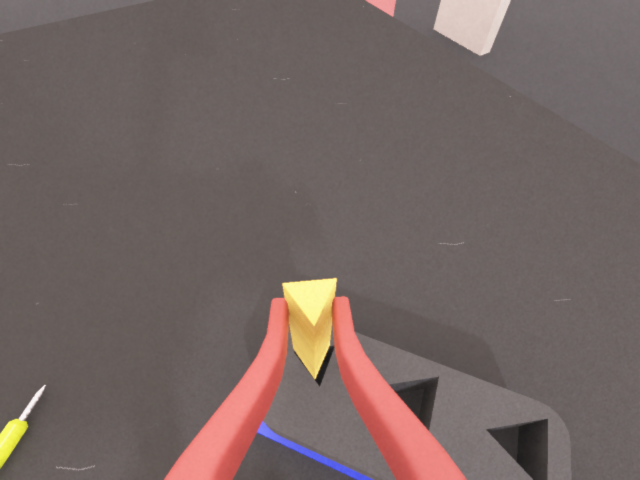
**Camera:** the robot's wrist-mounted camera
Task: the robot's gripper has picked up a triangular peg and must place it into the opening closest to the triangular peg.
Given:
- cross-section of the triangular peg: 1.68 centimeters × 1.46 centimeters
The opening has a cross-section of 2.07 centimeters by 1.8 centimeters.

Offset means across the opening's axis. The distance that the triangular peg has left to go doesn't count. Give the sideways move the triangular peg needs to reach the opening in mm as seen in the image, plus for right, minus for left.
+1.6 mm
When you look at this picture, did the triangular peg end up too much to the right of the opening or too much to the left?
left
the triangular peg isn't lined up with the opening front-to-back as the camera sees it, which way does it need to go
back, away from the camera
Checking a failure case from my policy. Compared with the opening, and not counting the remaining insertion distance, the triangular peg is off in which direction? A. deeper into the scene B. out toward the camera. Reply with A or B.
B
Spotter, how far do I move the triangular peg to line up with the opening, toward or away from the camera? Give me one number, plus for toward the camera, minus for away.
-1.2 mm
